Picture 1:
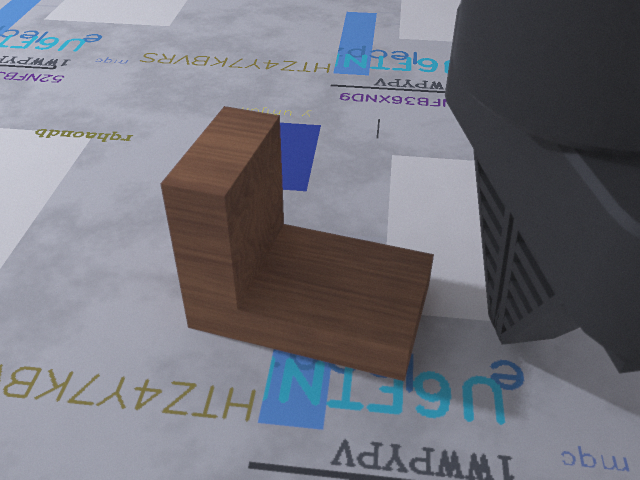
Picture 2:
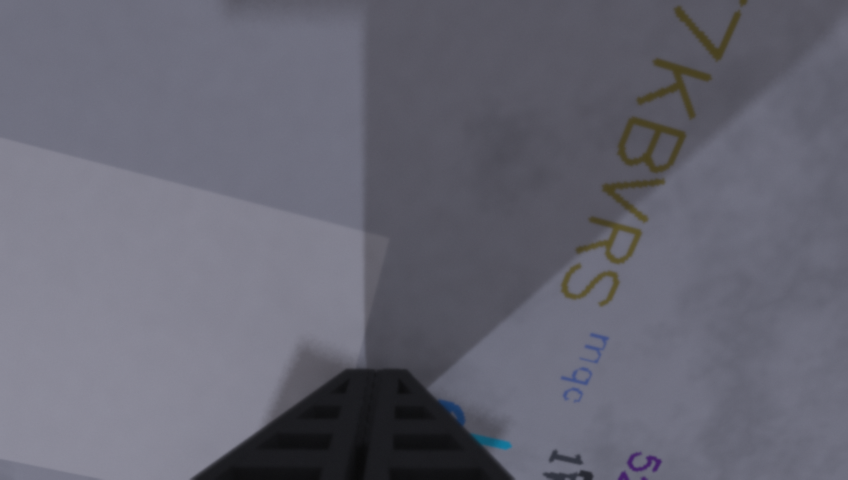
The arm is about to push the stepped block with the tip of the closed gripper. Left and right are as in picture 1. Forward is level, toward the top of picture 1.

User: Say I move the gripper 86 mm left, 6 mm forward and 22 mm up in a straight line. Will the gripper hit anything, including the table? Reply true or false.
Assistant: true
